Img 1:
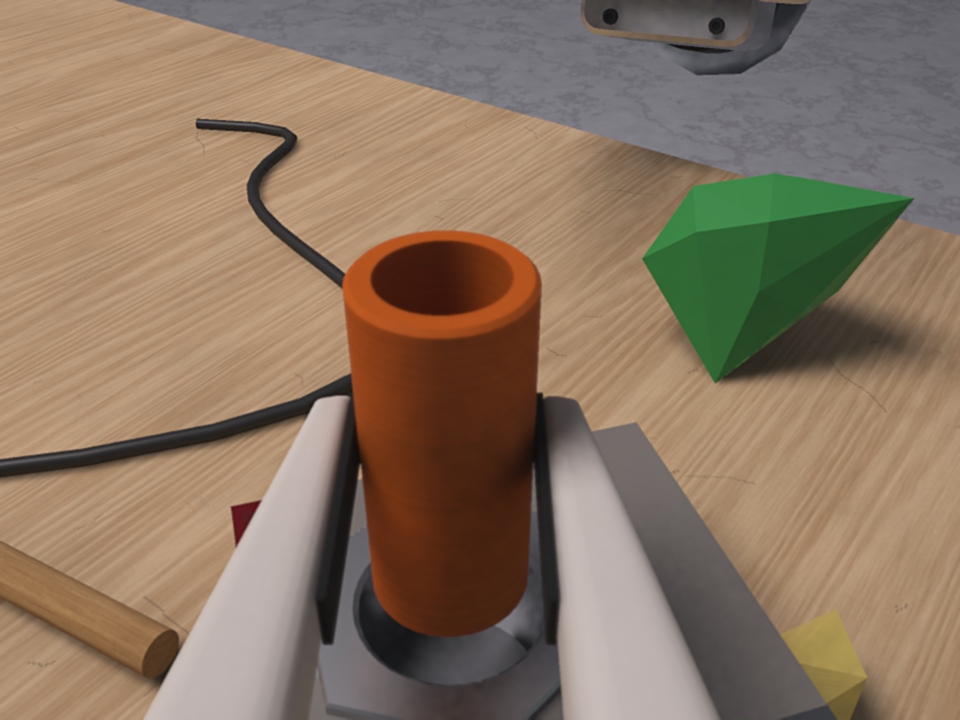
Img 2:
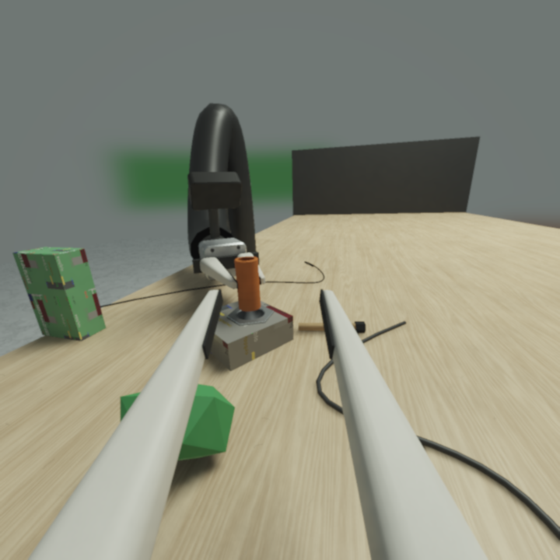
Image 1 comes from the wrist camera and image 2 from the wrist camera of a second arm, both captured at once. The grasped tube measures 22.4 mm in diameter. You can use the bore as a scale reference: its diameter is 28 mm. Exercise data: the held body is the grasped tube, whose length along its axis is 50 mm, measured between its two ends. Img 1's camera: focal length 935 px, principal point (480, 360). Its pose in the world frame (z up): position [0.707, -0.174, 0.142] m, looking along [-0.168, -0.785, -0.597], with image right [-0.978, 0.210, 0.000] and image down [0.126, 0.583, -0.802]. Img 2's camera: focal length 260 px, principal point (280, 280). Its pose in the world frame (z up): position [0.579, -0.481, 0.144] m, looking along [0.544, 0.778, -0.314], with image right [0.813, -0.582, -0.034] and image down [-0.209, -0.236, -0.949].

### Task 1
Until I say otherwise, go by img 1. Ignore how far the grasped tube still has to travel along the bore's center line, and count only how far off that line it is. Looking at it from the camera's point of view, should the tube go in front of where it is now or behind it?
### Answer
behind
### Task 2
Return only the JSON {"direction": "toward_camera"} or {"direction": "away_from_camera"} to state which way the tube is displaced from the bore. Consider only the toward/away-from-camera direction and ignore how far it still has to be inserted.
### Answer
{"direction": "toward_camera"}
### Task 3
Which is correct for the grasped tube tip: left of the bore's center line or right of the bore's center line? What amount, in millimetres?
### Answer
left, 0.1 mm
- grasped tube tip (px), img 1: (450, 572)
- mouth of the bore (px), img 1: (451, 599)
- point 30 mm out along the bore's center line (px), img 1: (447, 450)
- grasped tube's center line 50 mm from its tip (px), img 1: (442, 276)
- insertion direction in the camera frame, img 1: [0.00, 0.80, 0.60]
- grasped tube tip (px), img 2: (249, 306)
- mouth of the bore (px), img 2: (250, 313)
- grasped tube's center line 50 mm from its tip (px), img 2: (246, 258)
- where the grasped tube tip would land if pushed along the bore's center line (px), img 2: (250, 313)
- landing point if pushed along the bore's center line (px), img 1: (451, 603)
